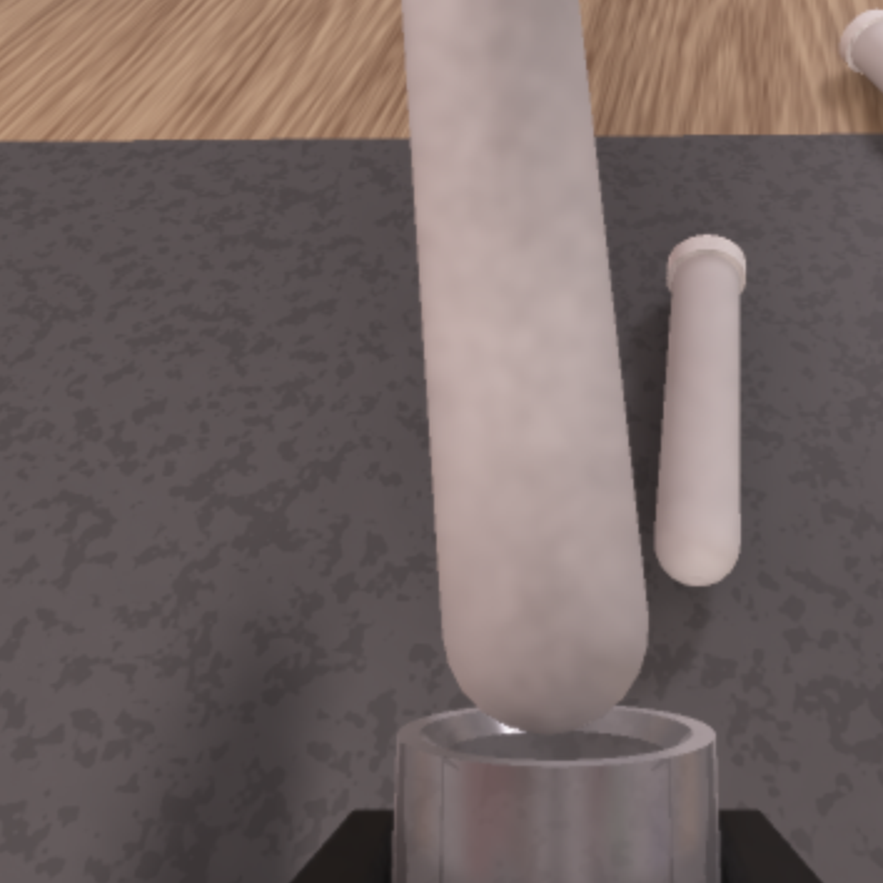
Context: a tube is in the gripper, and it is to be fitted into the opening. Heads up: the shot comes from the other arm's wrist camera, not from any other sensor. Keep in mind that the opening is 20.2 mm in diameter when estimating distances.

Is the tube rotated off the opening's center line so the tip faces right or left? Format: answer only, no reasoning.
right
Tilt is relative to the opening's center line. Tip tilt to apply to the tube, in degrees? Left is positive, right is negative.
+5°
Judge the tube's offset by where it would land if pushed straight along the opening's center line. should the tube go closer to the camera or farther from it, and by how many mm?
farther from the camera, 5 mm
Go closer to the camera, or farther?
Farther.
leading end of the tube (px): (555, 730)
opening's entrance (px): (556, 729)
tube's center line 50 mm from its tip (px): (506, 178)
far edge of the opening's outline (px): (556, 709)
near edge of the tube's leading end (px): (555, 733)
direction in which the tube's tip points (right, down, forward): [0.09, 0.97, -0.20]
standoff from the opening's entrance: 1 mm
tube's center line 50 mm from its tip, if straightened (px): (555, 173)
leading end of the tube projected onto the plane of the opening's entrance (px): (555, 740)
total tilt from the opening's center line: 5°
